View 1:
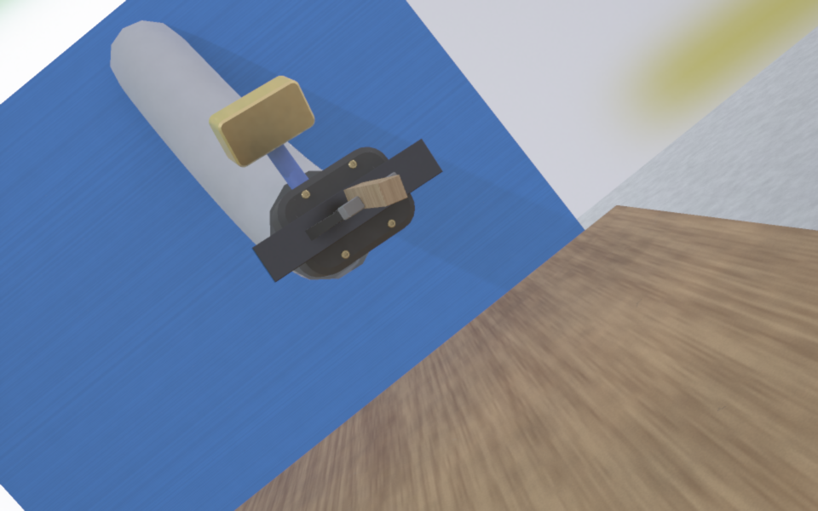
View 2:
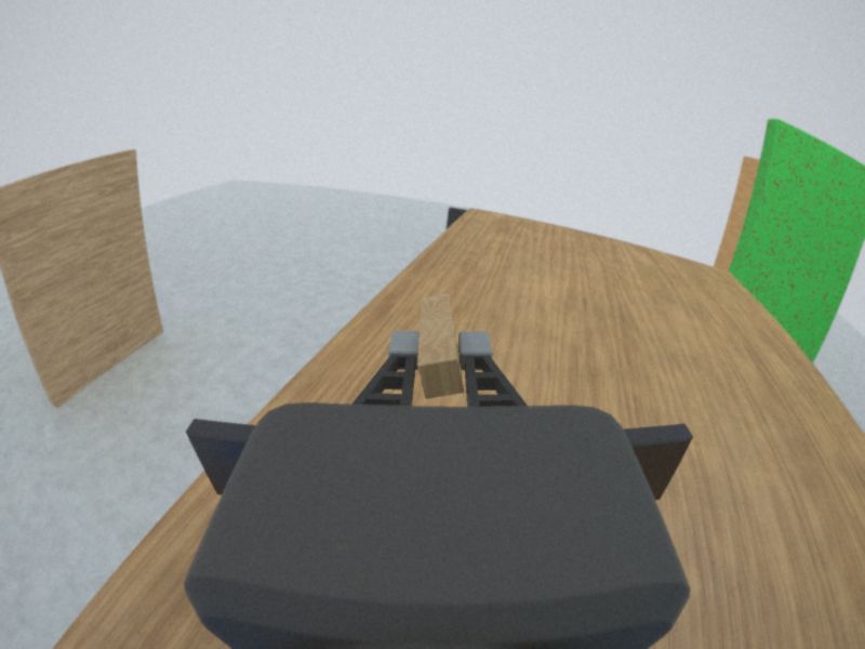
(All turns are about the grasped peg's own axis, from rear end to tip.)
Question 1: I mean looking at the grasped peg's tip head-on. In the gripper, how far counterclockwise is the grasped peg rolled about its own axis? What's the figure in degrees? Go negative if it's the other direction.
-11
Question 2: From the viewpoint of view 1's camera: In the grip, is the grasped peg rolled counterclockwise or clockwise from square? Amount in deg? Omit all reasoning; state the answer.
11° clockwise
